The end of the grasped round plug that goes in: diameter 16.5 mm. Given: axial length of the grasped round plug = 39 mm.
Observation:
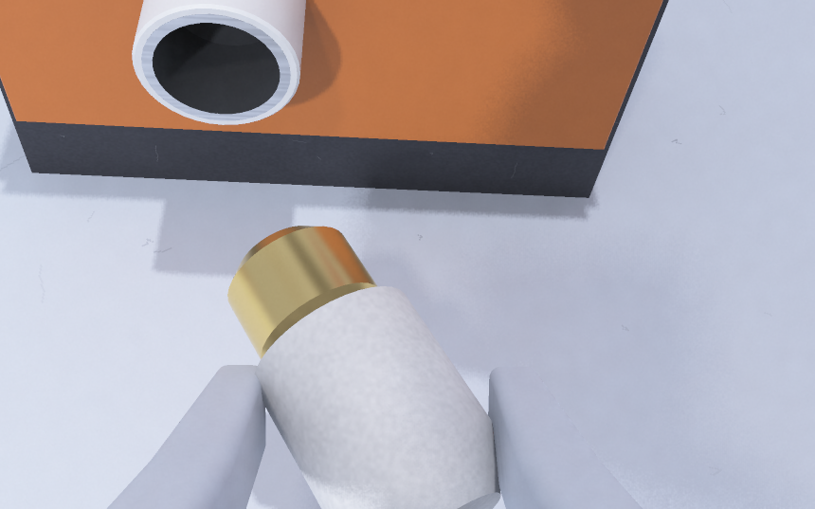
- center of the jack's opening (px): (216, 70)
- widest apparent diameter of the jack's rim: 129 px
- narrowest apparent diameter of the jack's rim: 89 px
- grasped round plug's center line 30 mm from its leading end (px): (402, 457)
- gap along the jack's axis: 25 mm
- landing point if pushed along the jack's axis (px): (291, 111)
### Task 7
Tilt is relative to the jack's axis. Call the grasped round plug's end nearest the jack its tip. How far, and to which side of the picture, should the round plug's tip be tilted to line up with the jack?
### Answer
31° to the right
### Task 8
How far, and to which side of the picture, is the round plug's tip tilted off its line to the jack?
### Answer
31° to the left
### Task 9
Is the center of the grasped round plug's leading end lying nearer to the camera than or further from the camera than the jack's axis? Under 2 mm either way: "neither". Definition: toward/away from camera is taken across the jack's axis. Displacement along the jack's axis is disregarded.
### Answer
further
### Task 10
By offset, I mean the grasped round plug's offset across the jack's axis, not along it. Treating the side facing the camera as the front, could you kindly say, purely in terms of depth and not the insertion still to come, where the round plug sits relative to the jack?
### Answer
Behind it
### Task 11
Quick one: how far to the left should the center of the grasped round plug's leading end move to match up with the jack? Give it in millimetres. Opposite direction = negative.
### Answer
+11
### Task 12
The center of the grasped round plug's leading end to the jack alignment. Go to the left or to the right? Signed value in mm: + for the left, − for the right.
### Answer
+11
